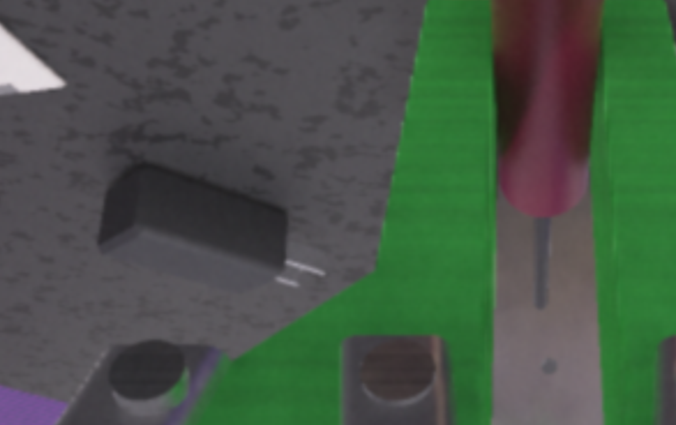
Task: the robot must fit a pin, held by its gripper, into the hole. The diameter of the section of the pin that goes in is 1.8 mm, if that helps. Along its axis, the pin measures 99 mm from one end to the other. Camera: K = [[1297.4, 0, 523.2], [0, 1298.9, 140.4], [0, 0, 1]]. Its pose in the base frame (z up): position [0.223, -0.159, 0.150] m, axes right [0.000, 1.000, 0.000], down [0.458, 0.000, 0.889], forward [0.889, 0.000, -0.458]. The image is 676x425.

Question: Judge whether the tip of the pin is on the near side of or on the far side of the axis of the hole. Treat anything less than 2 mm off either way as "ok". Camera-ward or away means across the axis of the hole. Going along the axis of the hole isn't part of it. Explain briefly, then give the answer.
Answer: Leading end at (540, 309), hole at (549, 366)
Gap along the axis ≈ 27.9 mm
Pushed straight in, it lands at (538, 375)
Its miss has a component of 9.7 px to the near side
Scale that way ≈ 6.67 px/mm
Offset = 9.7 / 6.67 = 1.5 mm
Answer: ok
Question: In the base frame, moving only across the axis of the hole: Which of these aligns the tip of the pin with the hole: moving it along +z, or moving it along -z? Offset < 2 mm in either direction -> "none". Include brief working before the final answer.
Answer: Move right ≈ 1.5 mm, along [0.00, 1.00, 0.05]
Move to the far side ≈ 1.5 mm, along [0.00, 0.05, -1.00]
z: 1.5 × 0.05 + 1.5 × -1.0 = -1.4 mm
Answer: none
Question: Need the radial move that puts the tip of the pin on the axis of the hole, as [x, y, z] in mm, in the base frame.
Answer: [0.0, 1.6, -1.4]
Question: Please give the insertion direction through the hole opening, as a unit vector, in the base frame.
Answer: [1.00, 0.00, 0.00]
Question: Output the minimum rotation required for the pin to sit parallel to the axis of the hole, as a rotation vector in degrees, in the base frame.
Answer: [0, 0, 0]
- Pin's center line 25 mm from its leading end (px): (542, 232)
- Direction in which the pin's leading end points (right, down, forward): [0.00, 0.45, 0.89]
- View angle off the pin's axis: 20°
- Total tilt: 0°
